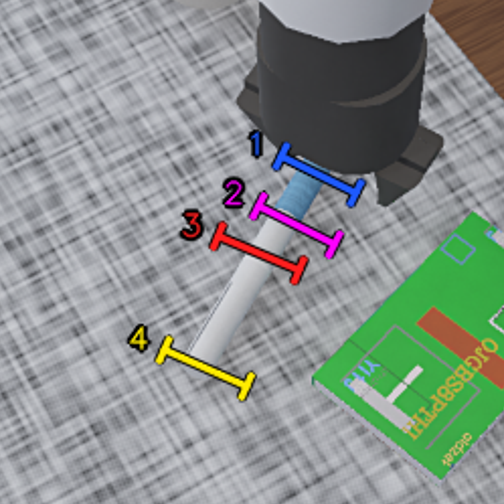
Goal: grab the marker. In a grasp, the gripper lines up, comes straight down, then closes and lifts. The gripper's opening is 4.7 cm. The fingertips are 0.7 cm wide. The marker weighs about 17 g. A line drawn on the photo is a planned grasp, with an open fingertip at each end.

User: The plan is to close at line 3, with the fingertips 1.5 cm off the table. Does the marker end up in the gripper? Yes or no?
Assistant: No
